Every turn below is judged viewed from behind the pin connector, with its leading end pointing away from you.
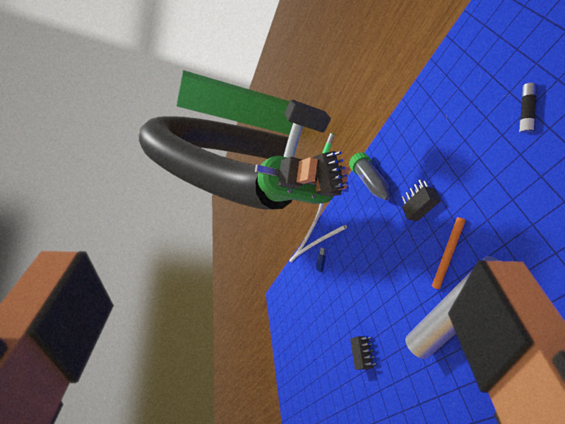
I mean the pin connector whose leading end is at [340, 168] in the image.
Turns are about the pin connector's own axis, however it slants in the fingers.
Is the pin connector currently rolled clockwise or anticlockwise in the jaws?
Clockwise
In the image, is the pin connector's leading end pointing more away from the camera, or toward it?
Toward
